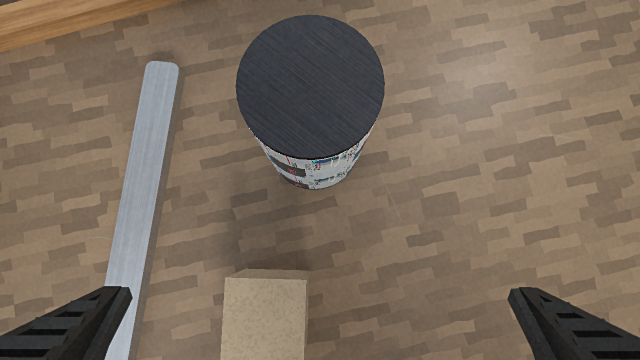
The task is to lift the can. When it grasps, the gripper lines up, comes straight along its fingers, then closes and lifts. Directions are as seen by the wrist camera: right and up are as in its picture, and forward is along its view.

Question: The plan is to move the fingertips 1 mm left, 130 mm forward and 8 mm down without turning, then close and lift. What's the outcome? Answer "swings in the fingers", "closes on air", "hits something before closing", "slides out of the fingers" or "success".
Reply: closes on air

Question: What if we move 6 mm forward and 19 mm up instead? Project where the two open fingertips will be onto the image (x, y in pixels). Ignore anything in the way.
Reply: (140, 215) and (497, 216)

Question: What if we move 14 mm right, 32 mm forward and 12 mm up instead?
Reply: (215, 232) and (506, 233)

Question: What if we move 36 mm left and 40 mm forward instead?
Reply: (80, 261) and (356, 262)
